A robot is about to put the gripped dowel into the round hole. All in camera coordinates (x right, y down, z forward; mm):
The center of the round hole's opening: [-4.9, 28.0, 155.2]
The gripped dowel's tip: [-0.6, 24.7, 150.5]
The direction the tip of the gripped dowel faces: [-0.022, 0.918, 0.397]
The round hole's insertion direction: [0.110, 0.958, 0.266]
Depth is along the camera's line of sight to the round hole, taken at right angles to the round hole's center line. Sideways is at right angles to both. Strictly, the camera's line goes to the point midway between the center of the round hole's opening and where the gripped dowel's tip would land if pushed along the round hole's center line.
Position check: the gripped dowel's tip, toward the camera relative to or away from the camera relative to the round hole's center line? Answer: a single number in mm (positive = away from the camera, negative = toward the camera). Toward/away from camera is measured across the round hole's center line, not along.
-3.9
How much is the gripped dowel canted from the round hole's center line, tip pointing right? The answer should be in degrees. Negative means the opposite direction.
-7
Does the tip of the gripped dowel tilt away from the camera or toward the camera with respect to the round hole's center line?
Away
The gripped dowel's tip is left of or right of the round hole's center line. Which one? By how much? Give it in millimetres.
Right, 4.5 mm
